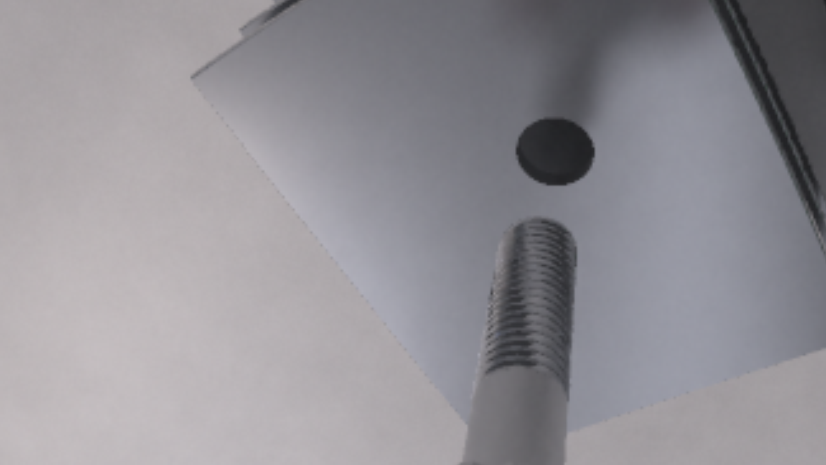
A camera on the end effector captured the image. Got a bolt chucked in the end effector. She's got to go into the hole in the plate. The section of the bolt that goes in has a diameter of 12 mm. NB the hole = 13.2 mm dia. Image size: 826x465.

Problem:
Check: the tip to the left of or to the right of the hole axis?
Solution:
right

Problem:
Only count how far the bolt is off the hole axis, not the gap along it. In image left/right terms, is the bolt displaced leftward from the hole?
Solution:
No

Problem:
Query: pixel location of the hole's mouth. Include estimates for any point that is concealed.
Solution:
(555, 152)

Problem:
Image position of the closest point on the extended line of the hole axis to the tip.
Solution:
(537, 227)

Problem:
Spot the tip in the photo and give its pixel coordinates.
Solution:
(538, 248)

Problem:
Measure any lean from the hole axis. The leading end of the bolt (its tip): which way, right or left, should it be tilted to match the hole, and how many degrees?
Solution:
Right, 2.7°

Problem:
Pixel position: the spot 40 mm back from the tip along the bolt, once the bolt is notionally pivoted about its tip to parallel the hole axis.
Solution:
(500, 432)

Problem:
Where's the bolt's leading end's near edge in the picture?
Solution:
(545, 216)

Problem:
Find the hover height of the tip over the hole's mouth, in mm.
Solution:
24 mm

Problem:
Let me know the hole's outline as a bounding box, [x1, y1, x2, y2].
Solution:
[516, 117, 594, 185]

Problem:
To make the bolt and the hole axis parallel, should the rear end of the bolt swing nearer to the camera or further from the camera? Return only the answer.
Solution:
further

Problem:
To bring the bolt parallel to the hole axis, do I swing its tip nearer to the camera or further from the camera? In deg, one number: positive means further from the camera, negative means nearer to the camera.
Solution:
-1.5

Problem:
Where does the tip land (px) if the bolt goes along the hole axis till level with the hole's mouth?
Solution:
(555, 171)

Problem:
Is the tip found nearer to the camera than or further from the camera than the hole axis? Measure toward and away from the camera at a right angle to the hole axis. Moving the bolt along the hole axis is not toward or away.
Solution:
further

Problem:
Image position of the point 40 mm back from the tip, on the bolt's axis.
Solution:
(517, 428)
